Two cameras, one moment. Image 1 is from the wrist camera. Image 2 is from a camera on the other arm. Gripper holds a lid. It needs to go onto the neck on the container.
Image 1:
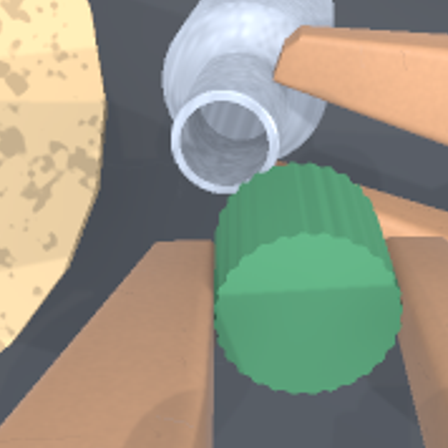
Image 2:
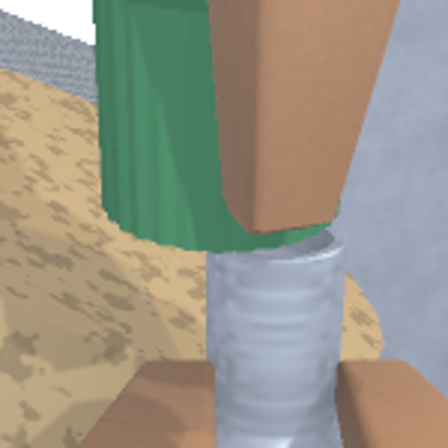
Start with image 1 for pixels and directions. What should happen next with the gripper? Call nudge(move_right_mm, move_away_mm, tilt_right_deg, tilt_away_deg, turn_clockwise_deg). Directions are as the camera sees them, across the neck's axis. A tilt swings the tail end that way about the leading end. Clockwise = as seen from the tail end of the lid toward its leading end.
nudge(-10.4, -6.5, -7, -1, 0)
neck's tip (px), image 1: [224, 144]
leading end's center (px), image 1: [297, 238]
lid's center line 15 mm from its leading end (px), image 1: [307, 308]
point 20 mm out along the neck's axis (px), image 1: [199, 215]
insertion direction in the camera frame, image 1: [0.08, -0.47, 0.88]
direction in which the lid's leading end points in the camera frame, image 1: [-0.04, -0.50, 0.87]
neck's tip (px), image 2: [276, 236]
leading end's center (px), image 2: [221, 201]
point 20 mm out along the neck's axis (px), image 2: [283, 2]
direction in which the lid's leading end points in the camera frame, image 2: [-0.02, 0.85, 0.53]
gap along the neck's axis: 6.5 mm
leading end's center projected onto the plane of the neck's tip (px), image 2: [220, 280]
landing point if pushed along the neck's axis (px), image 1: [300, 214]

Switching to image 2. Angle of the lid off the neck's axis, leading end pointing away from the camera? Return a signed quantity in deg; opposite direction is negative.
7

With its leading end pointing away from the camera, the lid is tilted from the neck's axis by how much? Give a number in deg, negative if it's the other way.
7
